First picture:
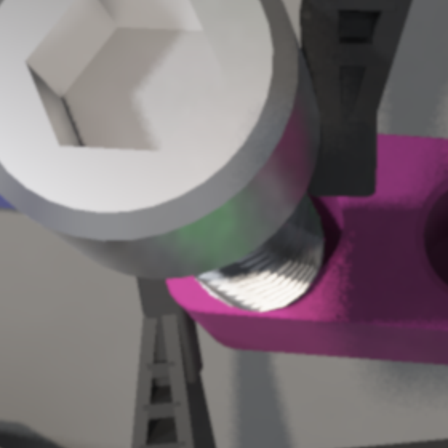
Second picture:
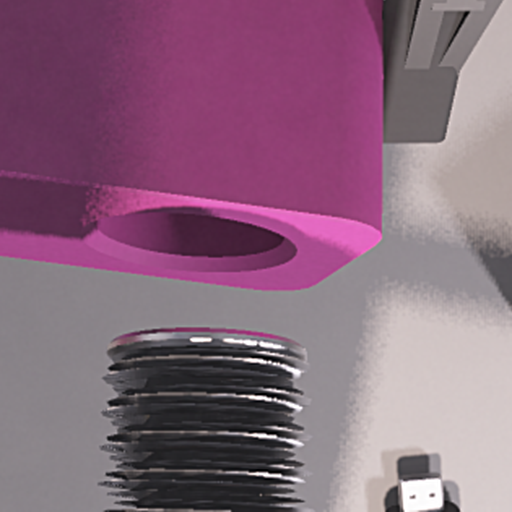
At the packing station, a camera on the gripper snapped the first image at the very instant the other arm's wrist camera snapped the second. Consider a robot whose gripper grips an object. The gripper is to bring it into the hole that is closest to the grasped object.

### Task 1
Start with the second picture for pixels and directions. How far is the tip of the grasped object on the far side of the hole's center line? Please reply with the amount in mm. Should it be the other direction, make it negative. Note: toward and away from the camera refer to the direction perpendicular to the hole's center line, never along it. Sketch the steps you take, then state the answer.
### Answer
The second picture: tip at [206, 346], hole at [187, 244]
The first picture: tip at [260, 248], hole at [280, 221]
Let g be the gap along the axis, d the offset away from the second picture's camera, and s the offset to the right in the second picture
s ≈ 2.6 mm
In the second picture it looks 9.5 mm out along the axis: 0.97 g + 0.26 d = 9.5
In the first picture it looks -2.8 mm out along the axis: 0.27 g + 0.93 d + 0.24 s = -2.8
Solving: g = 11.7 mm, d = -7.1 mm
=> -7.1
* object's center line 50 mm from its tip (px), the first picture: [184, 146]
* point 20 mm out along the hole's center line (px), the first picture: [267, 186]
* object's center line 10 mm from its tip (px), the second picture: [205, 454]
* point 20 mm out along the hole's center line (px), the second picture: [173, 440]
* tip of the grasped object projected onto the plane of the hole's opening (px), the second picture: [214, 228]
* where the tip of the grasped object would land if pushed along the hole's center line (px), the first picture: [269, 265]
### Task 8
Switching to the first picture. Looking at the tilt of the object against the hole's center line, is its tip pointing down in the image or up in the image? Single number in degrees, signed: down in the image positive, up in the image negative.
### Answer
0
